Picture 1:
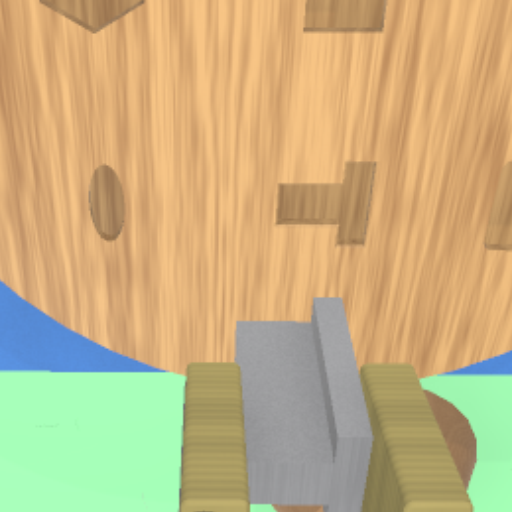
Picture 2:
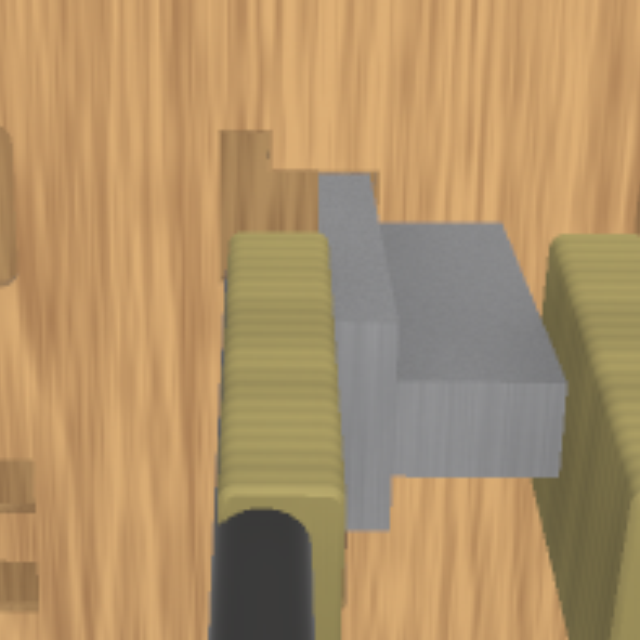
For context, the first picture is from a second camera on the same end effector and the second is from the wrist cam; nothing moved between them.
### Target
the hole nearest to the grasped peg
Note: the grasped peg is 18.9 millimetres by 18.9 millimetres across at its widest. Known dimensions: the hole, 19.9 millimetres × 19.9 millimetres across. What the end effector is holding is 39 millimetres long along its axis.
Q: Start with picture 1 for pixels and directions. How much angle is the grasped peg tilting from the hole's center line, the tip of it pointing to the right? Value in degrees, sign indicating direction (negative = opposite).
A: -1

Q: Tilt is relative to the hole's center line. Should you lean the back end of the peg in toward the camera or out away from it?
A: away

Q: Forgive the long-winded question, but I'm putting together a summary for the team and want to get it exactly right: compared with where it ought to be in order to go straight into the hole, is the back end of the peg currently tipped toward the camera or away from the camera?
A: Toward

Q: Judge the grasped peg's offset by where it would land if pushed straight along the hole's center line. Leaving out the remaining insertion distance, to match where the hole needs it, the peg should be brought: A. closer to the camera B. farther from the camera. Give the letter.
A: A

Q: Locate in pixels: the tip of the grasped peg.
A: (285, 340)

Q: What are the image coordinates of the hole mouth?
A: (324, 205)

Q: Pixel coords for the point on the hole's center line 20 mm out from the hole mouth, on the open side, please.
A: (334, 254)

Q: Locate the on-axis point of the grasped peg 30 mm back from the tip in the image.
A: (298, 445)

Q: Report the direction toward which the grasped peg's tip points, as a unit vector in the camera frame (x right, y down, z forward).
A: [0.01, -0.62, 0.78]

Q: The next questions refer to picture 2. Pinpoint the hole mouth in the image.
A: (298, 209)

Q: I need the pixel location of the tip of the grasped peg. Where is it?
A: (408, 261)

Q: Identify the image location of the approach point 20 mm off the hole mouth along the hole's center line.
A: (301, 255)

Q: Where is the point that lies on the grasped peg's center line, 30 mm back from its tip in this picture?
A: (436, 383)

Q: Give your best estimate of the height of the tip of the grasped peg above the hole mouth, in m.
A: 0.0409 m

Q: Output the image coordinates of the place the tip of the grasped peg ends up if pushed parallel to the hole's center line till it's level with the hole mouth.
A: (381, 165)

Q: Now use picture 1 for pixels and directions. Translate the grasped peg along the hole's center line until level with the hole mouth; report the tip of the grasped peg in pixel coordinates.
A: (274, 229)

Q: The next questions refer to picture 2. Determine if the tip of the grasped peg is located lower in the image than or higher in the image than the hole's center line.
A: higher
